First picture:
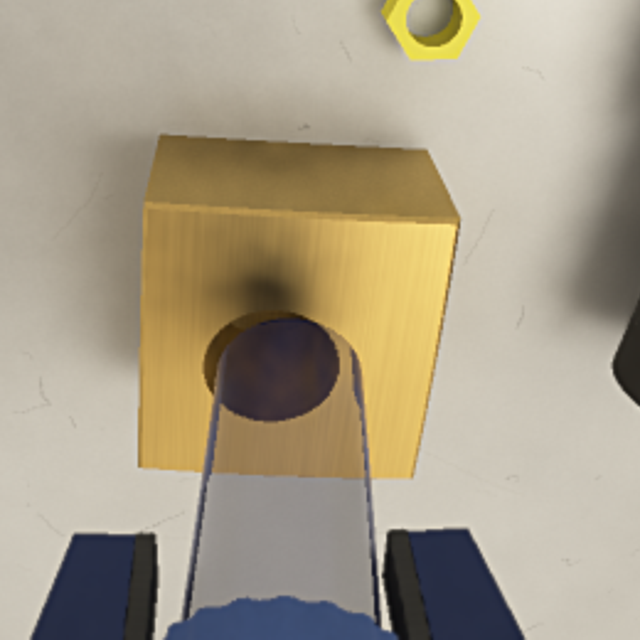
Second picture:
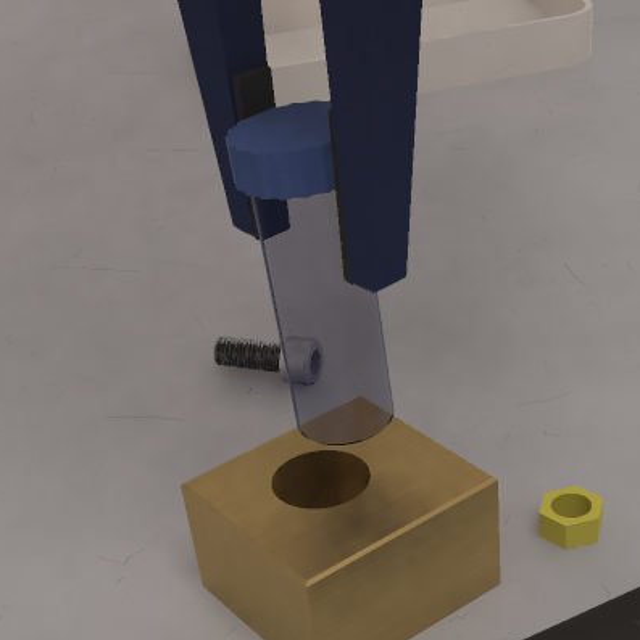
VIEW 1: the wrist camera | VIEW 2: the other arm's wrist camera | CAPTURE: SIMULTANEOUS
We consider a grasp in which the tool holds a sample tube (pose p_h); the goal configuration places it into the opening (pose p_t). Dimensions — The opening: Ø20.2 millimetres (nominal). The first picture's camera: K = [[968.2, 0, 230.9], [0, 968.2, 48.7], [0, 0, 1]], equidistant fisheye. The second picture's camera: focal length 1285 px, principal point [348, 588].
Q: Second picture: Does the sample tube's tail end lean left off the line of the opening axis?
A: yes

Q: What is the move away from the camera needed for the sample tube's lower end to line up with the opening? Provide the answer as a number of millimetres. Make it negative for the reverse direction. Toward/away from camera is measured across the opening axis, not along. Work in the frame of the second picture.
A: -2.3

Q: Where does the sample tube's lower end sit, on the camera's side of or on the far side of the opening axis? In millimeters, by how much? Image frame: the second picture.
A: 2.3 mm to the far side

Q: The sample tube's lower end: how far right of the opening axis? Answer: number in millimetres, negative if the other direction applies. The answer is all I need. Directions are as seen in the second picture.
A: +6.4

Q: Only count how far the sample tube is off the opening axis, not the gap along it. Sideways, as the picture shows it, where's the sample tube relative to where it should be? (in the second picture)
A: Too far right

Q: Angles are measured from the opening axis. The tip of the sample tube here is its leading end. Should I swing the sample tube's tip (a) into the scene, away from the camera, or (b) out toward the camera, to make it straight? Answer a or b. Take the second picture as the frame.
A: a

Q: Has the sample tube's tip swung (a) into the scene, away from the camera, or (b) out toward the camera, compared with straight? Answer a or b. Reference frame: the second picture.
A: b
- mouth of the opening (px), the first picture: [271, 368]
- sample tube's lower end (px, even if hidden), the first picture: [289, 375]
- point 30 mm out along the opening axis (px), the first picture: [277, 501]
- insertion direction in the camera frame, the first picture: [0.01, -0.26, 0.97]
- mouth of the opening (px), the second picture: [320, 478]
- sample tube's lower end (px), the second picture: [346, 421]
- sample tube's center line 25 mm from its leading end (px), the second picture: [326, 306]
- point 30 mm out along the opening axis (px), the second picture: [303, 348]
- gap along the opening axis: 11.5 mm
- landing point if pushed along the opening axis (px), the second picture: [351, 468]
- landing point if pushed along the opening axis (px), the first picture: [286, 331]
